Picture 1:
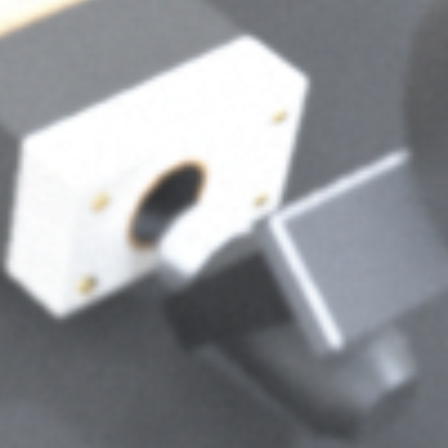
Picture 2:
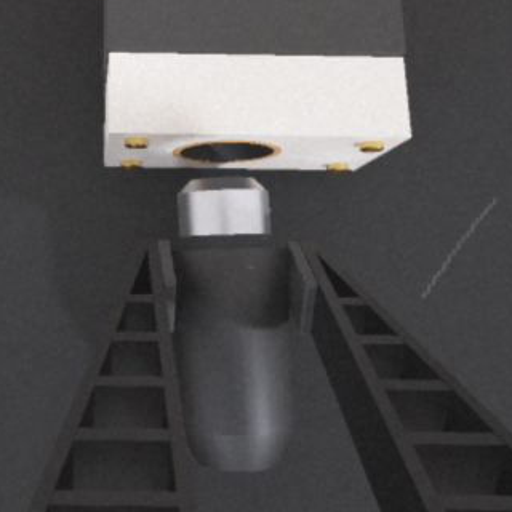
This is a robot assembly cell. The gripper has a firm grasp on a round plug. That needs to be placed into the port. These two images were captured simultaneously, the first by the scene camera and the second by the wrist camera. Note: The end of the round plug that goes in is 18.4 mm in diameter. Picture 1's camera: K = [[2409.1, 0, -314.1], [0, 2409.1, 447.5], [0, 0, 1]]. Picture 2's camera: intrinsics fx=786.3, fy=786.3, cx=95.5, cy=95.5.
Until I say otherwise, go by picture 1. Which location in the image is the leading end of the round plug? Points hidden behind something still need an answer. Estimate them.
[181, 232]

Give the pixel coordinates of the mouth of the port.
[167, 203]

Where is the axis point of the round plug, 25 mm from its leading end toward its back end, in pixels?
[273, 312]

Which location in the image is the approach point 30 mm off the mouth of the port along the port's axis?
[276, 292]

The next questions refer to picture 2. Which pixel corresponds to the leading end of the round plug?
[221, 180]

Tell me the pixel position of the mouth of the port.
[226, 152]

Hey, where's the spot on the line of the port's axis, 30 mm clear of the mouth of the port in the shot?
[231, 304]

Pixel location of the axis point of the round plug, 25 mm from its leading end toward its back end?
[228, 305]

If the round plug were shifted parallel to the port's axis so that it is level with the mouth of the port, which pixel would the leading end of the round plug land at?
[220, 155]

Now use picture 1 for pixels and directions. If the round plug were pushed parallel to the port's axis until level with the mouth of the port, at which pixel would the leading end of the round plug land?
[163, 217]

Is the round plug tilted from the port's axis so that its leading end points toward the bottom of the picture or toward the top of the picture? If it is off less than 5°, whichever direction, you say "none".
none

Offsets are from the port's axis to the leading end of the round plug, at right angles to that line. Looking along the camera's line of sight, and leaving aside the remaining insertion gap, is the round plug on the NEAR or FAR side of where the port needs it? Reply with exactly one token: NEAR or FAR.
FAR

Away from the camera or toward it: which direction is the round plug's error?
Away from the camera.

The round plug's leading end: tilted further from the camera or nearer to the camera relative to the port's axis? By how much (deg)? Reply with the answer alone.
4.6° nearer

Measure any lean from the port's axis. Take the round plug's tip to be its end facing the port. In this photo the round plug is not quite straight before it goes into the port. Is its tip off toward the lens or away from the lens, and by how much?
Toward the lens, 4.6°
